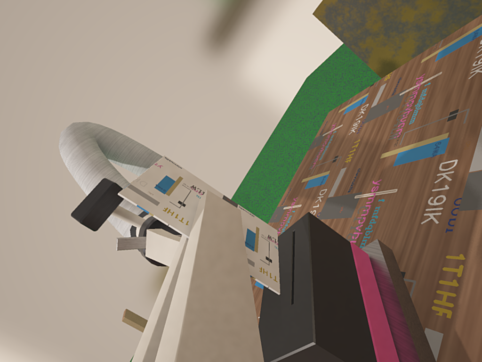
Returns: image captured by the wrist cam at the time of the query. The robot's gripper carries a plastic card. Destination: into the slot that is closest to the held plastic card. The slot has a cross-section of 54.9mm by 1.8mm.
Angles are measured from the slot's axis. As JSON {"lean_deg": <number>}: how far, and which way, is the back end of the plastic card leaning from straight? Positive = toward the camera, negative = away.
{"lean_deg": -3}
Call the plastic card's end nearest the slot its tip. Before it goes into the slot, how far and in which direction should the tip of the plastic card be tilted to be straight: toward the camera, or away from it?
3° away from the camera
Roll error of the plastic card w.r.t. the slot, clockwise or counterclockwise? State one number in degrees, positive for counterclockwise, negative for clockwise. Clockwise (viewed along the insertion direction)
10
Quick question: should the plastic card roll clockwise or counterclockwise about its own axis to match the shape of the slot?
Clockwise
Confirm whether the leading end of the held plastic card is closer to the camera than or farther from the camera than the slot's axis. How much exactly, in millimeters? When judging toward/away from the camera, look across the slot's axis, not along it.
Closer, 4.9 mm
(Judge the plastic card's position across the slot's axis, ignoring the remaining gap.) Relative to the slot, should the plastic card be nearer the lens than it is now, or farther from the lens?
Farther
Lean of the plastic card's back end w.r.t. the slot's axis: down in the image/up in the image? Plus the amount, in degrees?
Down, 1°
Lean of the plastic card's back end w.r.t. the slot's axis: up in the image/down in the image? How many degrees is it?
Down, 1°
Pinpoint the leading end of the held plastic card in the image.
(278, 257)
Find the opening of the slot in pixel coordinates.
(292, 262)
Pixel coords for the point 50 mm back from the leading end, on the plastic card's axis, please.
(203, 209)
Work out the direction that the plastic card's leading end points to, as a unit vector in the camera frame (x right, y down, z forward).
[0.82, 0.56, 0.15]
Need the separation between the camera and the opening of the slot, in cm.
16.8 cm
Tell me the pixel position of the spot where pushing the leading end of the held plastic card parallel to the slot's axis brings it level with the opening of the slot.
(294, 268)
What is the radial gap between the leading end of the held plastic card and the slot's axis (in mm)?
5.5 mm
